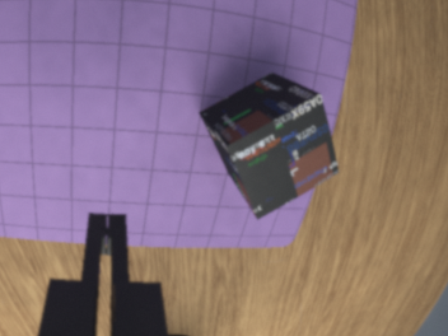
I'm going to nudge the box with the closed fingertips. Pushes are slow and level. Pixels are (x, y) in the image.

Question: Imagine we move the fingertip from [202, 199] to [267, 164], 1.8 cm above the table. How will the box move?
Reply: It slides, and turns counterclockwise by about 45° (seen from above).
